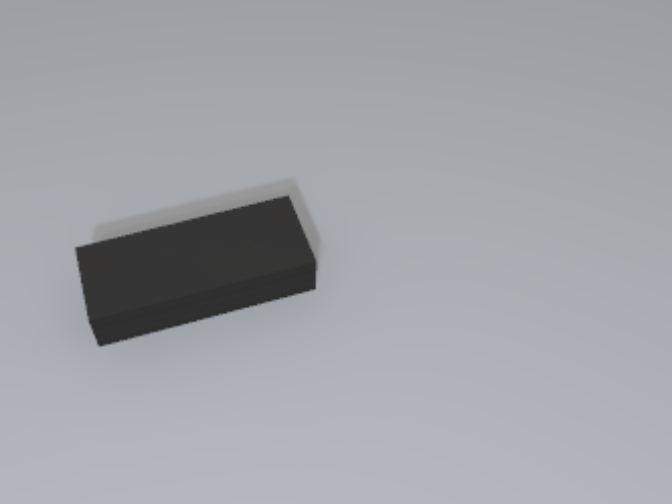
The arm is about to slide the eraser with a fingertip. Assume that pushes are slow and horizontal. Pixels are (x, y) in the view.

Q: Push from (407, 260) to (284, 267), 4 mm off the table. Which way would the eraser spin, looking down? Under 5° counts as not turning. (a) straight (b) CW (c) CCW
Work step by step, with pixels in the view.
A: In the view, it goes mostly left.
The center of mass is at (196, 268). Projected to the push's height, it's at (197, 272).
The push's line passes through the center of mass.
Pushing left, through the center of mass, slides it with almost no turn.
Answer: a
